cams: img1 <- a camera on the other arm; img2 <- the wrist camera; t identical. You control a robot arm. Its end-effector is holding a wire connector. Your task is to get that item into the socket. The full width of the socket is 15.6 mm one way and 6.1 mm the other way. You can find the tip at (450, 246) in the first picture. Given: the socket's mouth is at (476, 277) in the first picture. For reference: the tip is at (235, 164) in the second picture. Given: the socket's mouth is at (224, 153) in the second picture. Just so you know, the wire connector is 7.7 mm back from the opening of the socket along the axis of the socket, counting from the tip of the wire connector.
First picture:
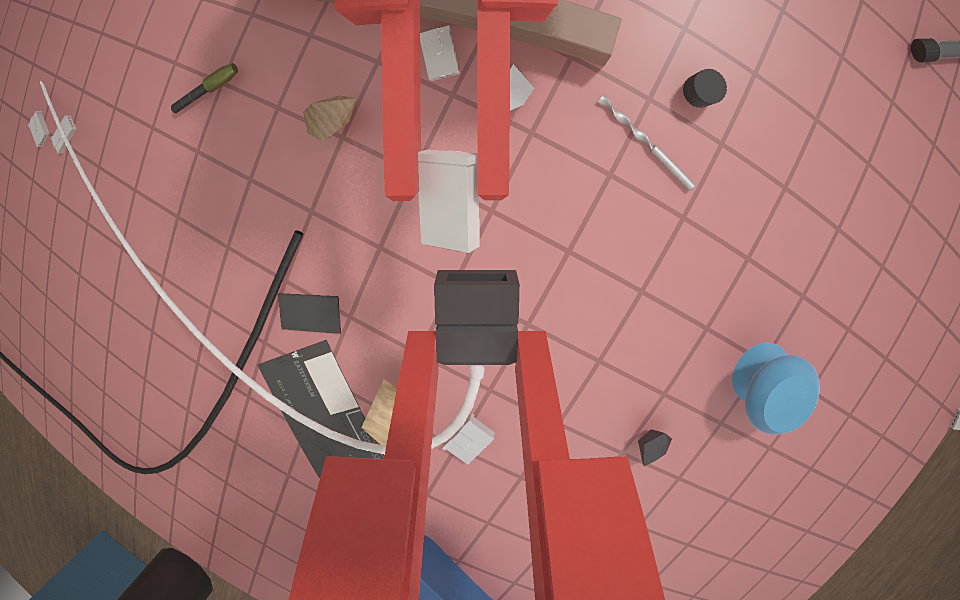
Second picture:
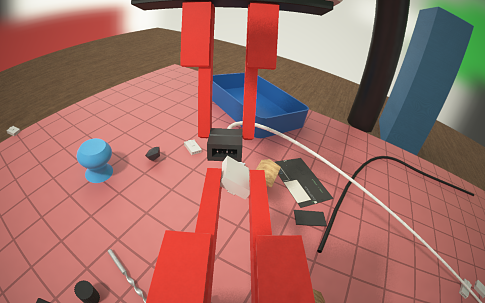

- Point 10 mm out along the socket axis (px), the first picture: (476, 240)
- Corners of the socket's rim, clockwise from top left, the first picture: (447, 273), (505, 273), (507, 280), (446, 280)
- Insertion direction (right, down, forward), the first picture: [0.00, 0.94, 0.33]
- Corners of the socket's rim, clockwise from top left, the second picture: (211, 148), (237, 149), (236, 157), (212, 156)
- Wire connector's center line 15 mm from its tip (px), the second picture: (235, 178)
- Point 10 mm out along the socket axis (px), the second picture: (223, 162)
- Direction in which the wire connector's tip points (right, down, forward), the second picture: [-0.01, -0.41, 0.91]
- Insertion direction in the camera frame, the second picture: [0.01, -0.50, 0.87]
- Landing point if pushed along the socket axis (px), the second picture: (235, 158)
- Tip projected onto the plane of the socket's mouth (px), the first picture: (450, 273)
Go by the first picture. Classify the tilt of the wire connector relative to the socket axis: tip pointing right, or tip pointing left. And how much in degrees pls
1° right
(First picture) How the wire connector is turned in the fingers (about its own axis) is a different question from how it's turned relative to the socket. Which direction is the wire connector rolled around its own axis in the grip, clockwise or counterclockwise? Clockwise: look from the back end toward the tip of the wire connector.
Clockwise
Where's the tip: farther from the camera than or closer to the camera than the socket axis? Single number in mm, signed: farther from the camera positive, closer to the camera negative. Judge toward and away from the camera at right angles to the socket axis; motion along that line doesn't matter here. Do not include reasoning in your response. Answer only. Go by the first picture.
3.4
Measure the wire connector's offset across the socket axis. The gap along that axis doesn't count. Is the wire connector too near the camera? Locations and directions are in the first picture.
No
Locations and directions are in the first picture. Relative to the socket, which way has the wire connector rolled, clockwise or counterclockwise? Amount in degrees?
32° clockwise
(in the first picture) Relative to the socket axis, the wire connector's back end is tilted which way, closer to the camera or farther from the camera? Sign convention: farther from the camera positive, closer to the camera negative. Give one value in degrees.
-5
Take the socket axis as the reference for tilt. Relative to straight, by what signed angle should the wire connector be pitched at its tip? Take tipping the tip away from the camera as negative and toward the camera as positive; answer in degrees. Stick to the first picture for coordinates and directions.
+5°
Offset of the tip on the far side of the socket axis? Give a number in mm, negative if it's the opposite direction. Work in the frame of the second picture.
2.9
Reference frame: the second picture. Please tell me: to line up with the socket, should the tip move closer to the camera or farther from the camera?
Closer
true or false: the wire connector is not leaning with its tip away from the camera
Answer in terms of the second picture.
false
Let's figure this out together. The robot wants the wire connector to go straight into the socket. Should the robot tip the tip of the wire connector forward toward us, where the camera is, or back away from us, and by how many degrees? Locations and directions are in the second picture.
Forward toward us, 5 degrees.
